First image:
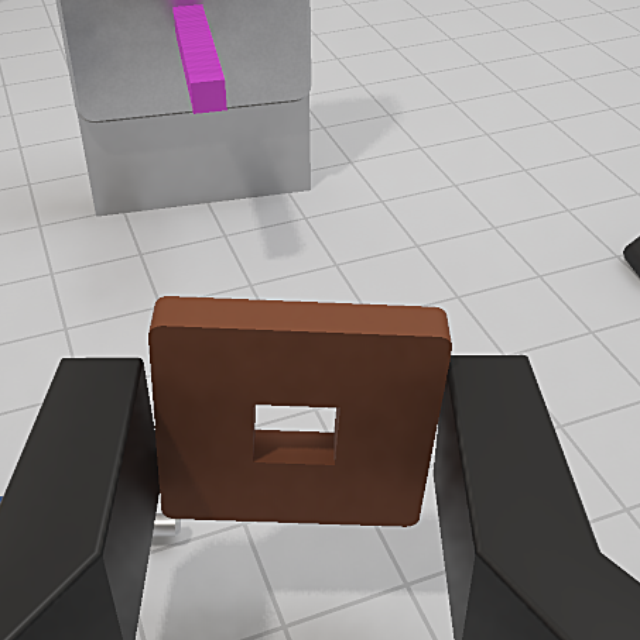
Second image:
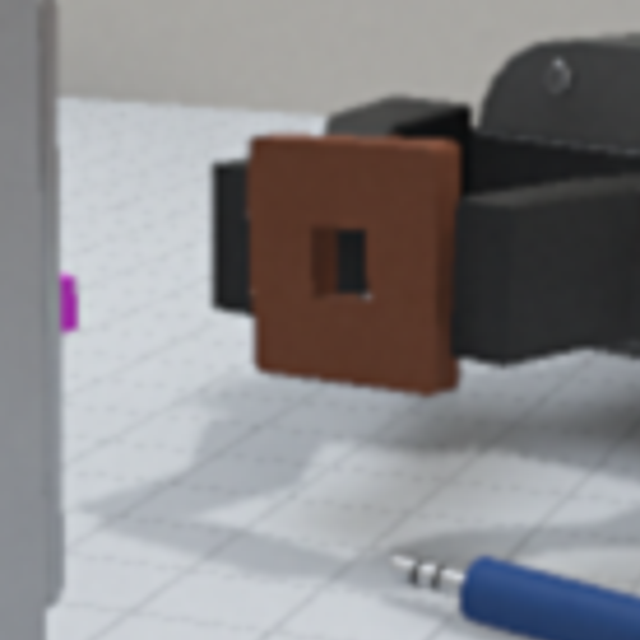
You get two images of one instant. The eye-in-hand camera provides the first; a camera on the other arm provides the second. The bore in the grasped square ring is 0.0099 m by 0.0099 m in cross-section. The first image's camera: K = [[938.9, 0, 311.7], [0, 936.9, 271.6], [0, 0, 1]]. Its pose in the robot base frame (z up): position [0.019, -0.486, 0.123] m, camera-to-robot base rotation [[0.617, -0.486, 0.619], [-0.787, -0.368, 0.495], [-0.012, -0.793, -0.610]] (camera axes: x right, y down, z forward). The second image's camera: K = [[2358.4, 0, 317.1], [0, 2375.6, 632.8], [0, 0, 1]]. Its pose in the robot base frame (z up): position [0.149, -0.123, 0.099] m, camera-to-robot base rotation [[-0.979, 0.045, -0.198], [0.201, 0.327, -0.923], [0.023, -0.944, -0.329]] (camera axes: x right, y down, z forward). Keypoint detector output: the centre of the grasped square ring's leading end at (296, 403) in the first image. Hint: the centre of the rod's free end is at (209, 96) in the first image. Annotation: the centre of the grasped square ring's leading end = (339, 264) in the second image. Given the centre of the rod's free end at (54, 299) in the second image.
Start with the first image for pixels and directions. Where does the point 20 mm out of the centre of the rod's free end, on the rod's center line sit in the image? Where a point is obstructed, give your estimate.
(223, 153)
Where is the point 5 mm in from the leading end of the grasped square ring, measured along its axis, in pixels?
(295, 433)
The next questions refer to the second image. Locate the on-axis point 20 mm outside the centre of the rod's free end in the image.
(152, 271)
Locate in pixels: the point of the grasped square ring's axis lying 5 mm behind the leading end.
(362, 260)
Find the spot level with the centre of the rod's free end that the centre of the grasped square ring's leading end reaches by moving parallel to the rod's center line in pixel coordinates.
(41, 359)
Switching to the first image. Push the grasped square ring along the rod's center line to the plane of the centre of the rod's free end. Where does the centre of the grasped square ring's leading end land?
(222, 130)
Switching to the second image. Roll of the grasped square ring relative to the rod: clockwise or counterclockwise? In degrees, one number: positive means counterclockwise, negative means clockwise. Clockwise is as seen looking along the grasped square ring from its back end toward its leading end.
-3.6
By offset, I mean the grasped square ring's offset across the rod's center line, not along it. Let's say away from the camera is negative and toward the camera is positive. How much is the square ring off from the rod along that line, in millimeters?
-4.2 mm
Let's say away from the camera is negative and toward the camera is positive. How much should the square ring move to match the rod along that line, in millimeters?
+4.2 mm
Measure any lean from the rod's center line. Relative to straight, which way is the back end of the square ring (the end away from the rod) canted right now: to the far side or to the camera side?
Camera side
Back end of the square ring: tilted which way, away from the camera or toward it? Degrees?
Toward the camera, 11.1°
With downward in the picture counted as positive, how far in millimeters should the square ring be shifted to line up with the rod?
-5.8 mm
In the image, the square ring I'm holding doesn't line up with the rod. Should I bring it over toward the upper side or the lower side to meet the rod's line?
upper
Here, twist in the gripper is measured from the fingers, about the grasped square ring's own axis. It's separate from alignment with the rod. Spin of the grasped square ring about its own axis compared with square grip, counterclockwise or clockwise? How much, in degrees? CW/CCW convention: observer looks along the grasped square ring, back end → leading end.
clockwise, 3.6 deg
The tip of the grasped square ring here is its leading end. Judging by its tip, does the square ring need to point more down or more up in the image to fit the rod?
down
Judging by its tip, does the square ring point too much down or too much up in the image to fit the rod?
up
